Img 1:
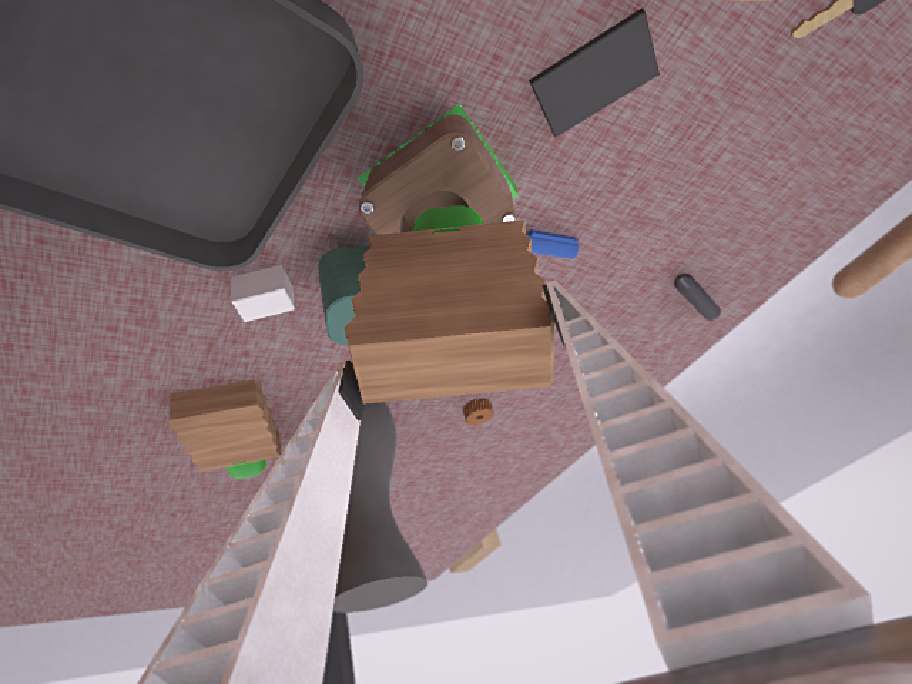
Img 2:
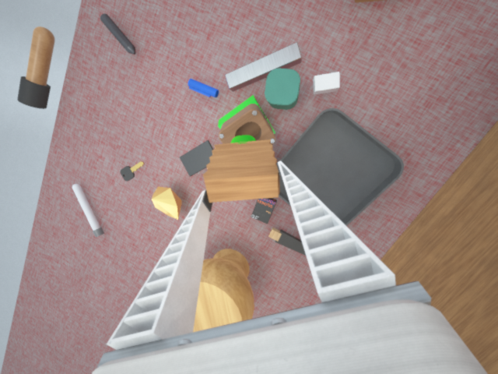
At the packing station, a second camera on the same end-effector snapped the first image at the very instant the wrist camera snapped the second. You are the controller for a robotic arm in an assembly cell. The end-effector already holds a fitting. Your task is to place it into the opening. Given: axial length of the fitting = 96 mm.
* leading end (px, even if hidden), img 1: (448, 230)
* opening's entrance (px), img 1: (435, 223)
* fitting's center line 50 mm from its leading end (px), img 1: (450, 287)
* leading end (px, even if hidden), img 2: (243, 144)
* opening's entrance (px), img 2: (248, 134)
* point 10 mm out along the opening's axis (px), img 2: (248, 136)
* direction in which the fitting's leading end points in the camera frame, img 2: [0.01, -0.51, 0.86]
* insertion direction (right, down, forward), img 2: [0.00, -0.52, 0.86]
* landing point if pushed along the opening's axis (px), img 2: (243, 138)
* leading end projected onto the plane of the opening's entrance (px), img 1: (448, 212)
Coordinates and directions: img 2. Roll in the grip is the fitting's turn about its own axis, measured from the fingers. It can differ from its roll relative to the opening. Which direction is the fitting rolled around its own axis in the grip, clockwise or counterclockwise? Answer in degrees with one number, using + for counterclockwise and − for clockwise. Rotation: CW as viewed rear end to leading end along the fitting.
-18
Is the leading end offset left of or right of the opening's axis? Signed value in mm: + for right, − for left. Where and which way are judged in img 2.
-5.5
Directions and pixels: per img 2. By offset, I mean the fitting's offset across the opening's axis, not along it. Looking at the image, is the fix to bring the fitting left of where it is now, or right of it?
The fix is to bring it right.
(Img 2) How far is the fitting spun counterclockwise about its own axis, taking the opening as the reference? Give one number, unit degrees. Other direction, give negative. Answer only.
-29
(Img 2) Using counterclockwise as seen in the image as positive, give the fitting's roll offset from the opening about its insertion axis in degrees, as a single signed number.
-29
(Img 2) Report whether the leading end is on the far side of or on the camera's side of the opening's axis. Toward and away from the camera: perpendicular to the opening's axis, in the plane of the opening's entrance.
far side
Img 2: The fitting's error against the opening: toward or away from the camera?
Away
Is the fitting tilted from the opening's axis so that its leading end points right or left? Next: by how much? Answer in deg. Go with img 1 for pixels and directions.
0 degrees
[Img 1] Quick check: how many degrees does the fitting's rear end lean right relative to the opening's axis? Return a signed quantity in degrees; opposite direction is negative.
0
